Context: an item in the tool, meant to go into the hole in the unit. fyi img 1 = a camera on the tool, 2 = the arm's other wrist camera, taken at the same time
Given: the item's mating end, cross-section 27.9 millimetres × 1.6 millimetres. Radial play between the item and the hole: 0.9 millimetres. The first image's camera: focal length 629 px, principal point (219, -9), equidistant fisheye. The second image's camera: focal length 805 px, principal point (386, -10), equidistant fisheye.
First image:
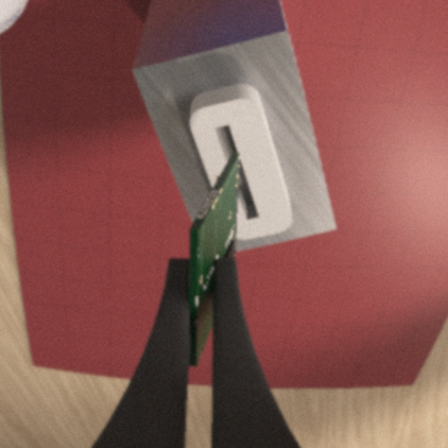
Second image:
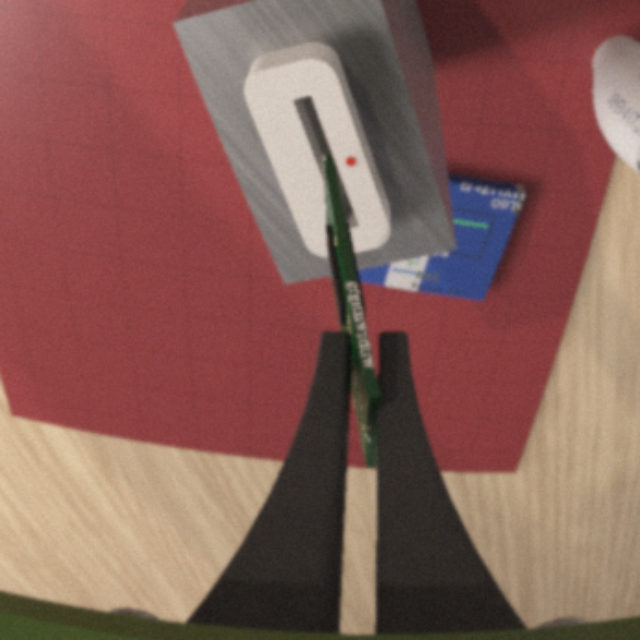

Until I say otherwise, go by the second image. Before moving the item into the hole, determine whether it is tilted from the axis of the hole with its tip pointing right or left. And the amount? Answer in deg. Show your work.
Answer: Tip at (329, 207)
30 mm back along its center line: (358, 363)
If it were straight, that would be at (317, 330)
The difference has a component of 46.2 px right
At about 7.05 px/mm, that's 46.2 / 7.05 = 6.6 mm
Its back end leans asin(6.6 / 30) = 13° that way, so its tip points left
So: Left, 13°
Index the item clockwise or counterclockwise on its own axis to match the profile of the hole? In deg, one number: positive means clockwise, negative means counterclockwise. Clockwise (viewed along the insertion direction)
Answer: -16
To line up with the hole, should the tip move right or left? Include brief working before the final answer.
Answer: Tip at (329, 207), hole at (327, 166)
Gap along the axis ≈ 13.2 mm
Pushed straight in, it lands at (334, 166)
Its miss has a component of 6.6 px right
Scale that way ≈ 5.47 px/mm
Offset = 6.6 / 5.47 = 1.2 mm
So: Left
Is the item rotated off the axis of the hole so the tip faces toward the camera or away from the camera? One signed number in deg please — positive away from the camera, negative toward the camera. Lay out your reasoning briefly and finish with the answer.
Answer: Tip at (329, 207)
30 mm back along its center line: (358, 363)
If it were straight, that would be at (317, 330)
The difference has a component of 37.7 px away from the camera
At about 4.75 px/mm, that's 37.7 / 4.75 = 7.9 mm
Its back end leans asin(7.9 / 30) = 15° that way, so its tip points toward the camera
So: -15
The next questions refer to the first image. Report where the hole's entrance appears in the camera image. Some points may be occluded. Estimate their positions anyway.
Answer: (238, 175)
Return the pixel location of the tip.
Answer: (234, 209)
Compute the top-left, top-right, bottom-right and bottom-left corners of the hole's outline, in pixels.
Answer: (214, 127), (228, 124), (259, 217), (246, 220)
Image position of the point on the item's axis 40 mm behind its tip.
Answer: (195, 296)
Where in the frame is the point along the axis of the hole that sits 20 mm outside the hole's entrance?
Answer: (240, 228)
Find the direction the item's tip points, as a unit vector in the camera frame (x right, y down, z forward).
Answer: [0.18, -0.05, 0.98]
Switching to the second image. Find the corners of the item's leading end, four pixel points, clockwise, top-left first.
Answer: (322, 154), (332, 153), (335, 252), (327, 254)
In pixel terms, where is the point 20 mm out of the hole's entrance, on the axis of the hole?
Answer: (319, 231)
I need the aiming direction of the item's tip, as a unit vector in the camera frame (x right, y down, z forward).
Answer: [-0.18, -0.60, 0.78]
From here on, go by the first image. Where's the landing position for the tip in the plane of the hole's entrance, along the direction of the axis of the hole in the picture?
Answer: (233, 175)
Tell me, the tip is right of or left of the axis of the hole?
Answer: Left
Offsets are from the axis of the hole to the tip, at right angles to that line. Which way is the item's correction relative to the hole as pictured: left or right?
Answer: Right
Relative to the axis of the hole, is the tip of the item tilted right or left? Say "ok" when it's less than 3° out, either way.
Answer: Right
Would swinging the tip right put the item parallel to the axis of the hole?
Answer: No
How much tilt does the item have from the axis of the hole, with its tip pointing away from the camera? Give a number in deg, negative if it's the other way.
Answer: +18
